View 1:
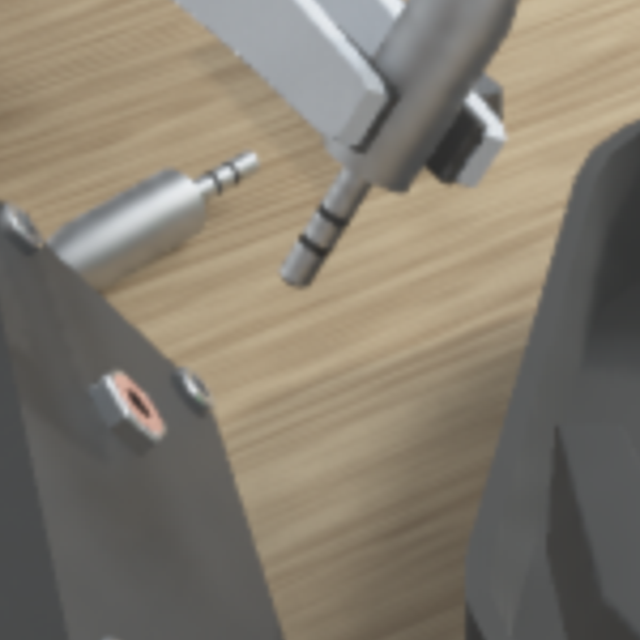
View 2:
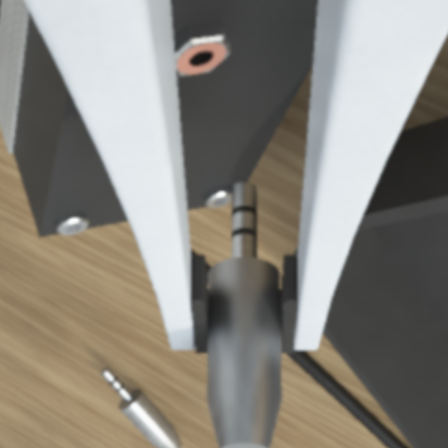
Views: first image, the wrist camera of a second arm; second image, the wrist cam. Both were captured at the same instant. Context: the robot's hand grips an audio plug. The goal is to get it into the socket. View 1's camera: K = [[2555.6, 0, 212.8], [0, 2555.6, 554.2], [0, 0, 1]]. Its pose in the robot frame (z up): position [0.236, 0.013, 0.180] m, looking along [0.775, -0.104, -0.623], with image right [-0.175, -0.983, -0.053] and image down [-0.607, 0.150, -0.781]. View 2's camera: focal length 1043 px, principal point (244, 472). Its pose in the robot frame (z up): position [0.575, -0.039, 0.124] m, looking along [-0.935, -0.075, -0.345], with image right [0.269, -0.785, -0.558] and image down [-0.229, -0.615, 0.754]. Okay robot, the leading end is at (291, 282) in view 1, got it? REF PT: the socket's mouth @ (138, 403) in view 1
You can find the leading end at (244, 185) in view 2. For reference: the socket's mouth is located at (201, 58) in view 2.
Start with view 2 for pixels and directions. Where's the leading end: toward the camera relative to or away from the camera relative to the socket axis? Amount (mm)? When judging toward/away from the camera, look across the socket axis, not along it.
Toward, 0.1 mm
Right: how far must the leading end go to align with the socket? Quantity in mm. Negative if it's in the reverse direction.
0.1
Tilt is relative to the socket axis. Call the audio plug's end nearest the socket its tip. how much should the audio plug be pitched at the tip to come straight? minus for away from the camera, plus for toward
+12°
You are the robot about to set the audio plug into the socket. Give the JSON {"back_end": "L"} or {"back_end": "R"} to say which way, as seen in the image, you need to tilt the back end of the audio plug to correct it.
{"back_end": "R"}
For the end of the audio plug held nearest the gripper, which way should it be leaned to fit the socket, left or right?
right
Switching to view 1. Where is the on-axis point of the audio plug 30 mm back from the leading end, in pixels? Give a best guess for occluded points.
(453, 24)
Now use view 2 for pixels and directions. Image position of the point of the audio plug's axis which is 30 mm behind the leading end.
(244, 384)
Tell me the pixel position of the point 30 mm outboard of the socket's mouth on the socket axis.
(266, 249)
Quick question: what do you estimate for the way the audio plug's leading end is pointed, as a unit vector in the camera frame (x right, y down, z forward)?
[0.00, -0.95, 0.31]
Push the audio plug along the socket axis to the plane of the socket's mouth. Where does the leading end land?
(200, 58)
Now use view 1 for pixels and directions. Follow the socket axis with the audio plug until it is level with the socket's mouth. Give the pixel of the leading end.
(137, 403)
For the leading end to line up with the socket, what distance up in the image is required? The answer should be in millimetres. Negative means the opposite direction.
-0.1
